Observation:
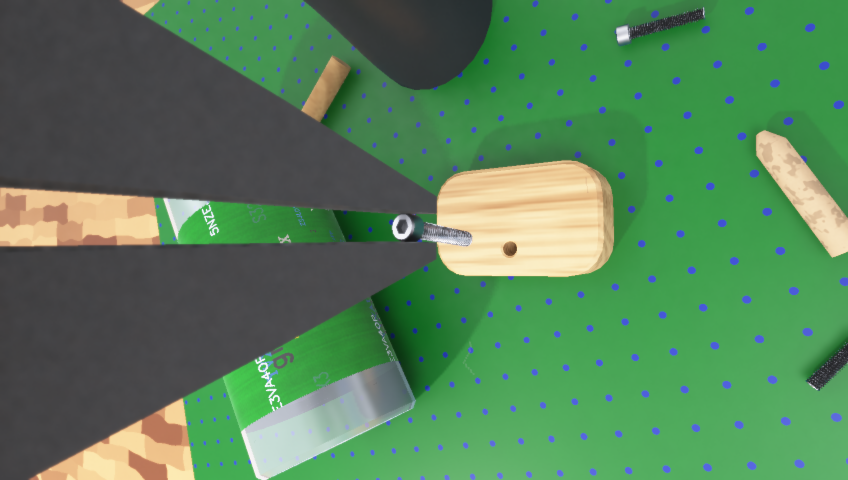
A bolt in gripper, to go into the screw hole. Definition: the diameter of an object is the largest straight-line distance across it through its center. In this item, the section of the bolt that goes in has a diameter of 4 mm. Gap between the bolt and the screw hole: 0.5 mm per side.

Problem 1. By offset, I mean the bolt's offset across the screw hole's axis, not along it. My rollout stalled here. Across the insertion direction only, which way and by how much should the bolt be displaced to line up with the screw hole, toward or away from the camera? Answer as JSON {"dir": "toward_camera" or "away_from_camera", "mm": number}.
{"dir": "away_from_camera", "mm": 7.2}
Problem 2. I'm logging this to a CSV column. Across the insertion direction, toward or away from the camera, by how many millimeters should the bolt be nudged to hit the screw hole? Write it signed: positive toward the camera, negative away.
-7.2
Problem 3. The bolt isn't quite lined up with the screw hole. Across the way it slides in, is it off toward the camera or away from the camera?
toward
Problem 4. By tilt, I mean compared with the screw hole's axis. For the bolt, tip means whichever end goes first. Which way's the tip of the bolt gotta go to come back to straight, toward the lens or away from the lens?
Away
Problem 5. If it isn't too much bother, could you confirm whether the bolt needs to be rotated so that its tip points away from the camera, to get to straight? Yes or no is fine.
Yes
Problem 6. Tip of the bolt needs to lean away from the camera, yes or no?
Yes
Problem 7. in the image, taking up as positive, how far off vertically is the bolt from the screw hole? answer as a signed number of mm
+2.5 mm
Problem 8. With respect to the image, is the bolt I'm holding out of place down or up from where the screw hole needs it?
up
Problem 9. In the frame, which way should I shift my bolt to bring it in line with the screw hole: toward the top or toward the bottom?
bottom
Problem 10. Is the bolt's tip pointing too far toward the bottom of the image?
Yes
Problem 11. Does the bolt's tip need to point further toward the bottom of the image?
No
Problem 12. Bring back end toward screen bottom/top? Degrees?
Toward screen bottom, 5°
